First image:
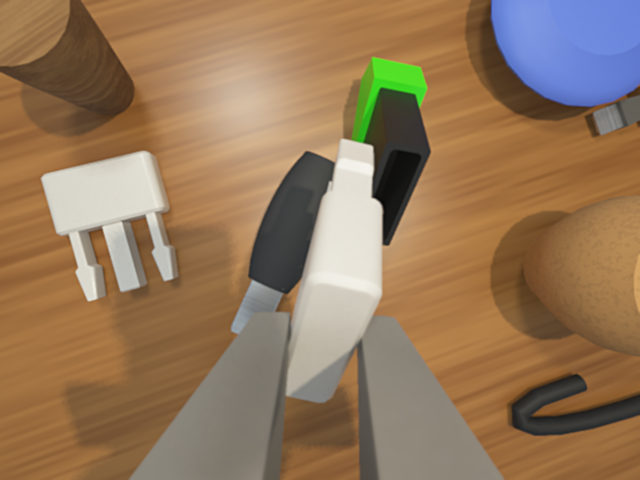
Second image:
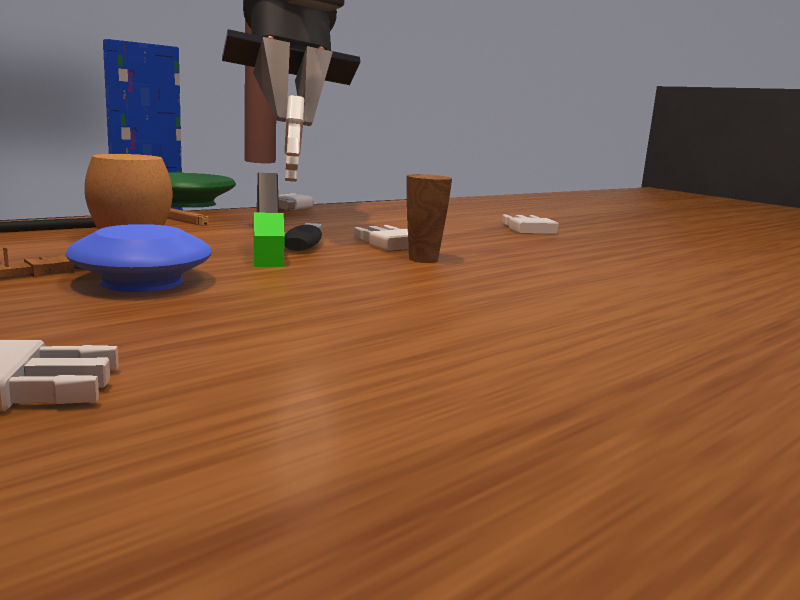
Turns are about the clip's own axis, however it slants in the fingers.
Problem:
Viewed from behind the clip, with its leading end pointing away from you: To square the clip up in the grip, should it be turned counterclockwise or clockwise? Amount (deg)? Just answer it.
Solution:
Counterclockwise, 10°
